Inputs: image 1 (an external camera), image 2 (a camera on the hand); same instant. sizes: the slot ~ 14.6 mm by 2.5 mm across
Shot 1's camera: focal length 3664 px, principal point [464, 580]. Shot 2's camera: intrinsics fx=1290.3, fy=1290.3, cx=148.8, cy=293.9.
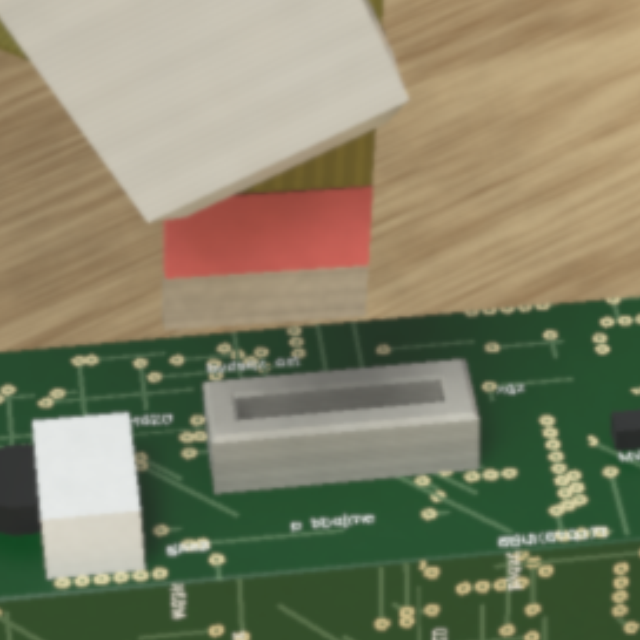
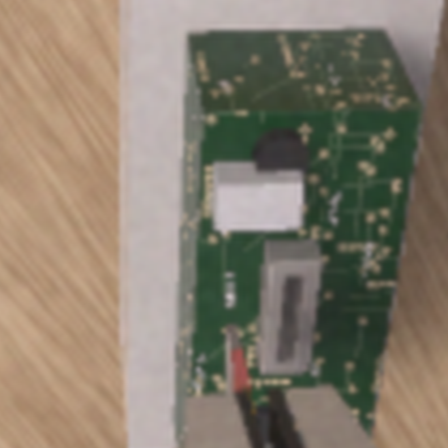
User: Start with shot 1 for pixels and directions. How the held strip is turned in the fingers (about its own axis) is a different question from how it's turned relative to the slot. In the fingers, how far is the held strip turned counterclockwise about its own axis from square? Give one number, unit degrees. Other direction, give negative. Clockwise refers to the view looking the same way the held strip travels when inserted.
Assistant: 0

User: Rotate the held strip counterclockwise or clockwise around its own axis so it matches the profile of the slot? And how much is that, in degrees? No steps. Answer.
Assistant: 4 degrees clockwise

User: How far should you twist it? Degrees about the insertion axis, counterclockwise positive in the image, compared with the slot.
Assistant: -4

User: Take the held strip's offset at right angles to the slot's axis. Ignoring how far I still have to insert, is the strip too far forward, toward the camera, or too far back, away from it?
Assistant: It's too far forward.

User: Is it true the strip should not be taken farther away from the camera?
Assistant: No

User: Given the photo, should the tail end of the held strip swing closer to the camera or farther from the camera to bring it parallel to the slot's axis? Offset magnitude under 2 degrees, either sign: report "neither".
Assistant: Closer

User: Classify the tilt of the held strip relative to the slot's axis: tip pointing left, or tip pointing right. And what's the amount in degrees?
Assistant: 4 degrees left

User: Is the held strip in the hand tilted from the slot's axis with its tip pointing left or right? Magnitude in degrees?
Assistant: 4 degrees left

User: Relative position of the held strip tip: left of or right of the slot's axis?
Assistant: Left

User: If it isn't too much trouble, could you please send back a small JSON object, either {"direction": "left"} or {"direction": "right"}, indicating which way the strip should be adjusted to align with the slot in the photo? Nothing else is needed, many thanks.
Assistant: {"direction": "right"}

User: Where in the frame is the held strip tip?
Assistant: [264, 318]

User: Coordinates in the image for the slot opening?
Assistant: [340, 396]

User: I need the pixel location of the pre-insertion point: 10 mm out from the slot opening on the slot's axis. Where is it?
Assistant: [337, 284]

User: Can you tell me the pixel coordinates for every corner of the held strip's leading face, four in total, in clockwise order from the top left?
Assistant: [162, 319], [361, 306], [365, 316], [164, 330]

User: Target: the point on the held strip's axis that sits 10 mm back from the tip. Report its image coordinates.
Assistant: [269, 188]

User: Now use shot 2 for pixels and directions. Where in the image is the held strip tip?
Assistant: [231, 365]

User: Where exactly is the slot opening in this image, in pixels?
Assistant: [290, 320]

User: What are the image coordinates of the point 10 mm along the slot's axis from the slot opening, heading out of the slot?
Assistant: [303, 369]

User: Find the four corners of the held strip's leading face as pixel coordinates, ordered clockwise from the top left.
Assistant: [225, 325], [235, 324], [236, 403], [226, 404]

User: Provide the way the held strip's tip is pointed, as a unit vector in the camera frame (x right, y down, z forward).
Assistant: [-0.12, -0.66, 0.74]

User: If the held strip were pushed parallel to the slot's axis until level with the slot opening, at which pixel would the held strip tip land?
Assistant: [217, 287]

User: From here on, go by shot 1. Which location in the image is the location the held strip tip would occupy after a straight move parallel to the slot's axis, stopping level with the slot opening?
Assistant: [272, 497]
